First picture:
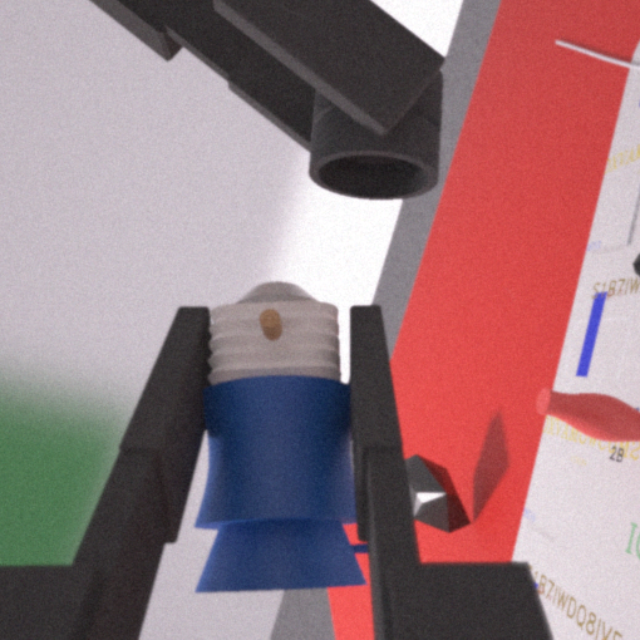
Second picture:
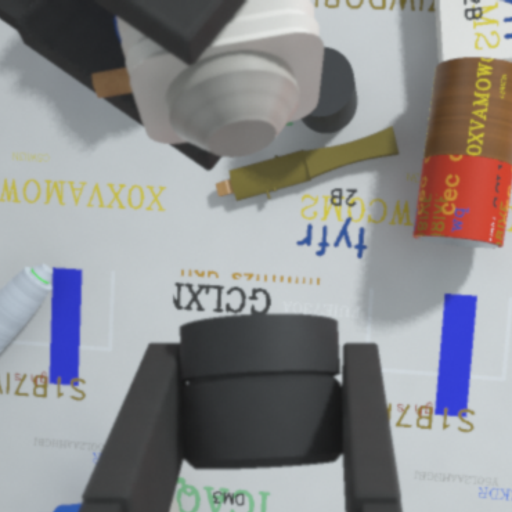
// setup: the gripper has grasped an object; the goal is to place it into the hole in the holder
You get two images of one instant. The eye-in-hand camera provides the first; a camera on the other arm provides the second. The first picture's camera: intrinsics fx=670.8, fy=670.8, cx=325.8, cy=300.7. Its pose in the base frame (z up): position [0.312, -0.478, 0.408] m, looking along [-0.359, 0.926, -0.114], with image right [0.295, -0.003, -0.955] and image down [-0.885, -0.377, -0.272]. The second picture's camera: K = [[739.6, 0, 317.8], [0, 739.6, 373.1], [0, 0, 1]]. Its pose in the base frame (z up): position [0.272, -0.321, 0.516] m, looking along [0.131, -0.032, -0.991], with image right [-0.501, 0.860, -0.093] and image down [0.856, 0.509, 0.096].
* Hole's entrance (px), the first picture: (372, 177)
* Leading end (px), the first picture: (278, 292)
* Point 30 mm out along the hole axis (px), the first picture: (363, 317)
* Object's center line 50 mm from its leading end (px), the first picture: (281, 557)
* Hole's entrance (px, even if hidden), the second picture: (259, 326)
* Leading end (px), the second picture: (242, 139)
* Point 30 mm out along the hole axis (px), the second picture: (252, 158)
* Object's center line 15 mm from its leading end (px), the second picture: (221, 53)
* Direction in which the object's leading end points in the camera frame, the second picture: [0.24, 0.95, -0.18]
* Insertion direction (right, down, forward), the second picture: [0.05, 1.00, -0.08]
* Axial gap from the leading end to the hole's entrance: 26.3 mm
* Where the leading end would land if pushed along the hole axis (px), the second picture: (249, 309)
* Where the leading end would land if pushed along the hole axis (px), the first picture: (289, 169)
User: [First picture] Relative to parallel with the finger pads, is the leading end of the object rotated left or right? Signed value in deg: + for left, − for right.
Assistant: 2
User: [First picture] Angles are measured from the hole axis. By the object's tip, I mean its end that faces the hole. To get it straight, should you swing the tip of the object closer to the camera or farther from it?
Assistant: closer
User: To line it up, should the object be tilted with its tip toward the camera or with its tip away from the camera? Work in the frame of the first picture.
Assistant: Tilt it 11° with its tip toward the camera.
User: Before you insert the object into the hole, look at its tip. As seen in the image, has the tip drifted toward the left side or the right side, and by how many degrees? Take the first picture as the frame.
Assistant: The left side, 6 degrees
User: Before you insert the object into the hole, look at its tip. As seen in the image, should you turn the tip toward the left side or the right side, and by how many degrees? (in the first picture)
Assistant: The right side, 6 degrees
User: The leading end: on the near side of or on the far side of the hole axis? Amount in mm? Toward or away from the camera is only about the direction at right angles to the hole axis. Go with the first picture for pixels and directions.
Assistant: Near side, 0.8 mm
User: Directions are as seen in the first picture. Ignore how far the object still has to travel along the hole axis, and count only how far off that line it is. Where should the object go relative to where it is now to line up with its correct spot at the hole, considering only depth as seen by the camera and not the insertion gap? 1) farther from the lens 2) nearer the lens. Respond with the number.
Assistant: 1
